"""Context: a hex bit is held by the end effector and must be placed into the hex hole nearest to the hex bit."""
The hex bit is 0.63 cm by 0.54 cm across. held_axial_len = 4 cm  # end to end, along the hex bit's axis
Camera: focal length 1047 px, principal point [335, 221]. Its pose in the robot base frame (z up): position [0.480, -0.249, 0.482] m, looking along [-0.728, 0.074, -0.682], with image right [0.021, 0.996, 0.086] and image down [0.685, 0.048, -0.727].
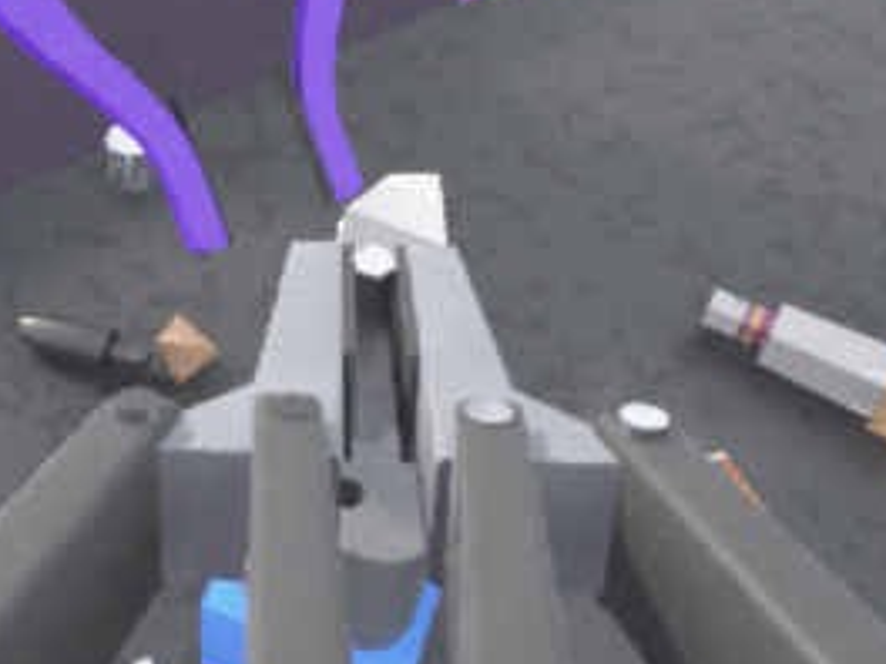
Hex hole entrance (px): [347, 493]
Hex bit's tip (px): [366, 431]
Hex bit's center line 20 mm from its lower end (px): [370, 352]
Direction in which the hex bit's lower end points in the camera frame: [-0.01, 0.74, 0.67]
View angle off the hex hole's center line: 33°
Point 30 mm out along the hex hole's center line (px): [364, 391]
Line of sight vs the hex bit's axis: 36°
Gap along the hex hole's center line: 24.0 mm
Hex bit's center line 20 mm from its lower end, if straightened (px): [380, 353]
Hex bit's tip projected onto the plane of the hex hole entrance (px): [352, 510]
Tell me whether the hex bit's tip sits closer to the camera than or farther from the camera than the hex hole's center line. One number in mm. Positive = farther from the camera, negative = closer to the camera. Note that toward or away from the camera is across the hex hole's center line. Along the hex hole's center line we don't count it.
-3.3
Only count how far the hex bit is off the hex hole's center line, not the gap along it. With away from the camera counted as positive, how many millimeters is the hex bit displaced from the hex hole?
-3.3 mm
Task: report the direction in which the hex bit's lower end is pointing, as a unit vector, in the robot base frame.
[0.02, 0.08, -1.00]
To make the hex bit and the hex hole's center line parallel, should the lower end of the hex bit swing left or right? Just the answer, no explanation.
Left
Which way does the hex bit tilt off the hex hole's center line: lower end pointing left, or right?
Right
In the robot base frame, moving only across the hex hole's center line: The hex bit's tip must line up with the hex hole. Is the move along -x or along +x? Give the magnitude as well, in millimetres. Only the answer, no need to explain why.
3.6 mm -x
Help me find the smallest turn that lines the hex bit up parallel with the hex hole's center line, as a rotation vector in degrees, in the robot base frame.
[-4, 1, 0]
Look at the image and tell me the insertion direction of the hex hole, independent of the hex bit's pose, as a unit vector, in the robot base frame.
[0.00, 0.00, -1.00]
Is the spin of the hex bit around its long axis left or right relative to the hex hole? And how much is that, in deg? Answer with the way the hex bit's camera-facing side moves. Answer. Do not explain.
1° right
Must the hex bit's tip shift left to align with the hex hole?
Yes
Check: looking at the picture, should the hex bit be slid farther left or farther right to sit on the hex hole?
Farther left
